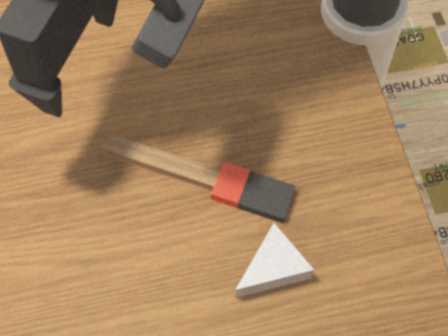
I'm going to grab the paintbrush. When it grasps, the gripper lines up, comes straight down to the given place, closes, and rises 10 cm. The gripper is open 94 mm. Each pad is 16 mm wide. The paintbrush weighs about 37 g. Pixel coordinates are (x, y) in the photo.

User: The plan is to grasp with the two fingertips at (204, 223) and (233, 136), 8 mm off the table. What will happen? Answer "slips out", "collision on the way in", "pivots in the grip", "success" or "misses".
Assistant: success
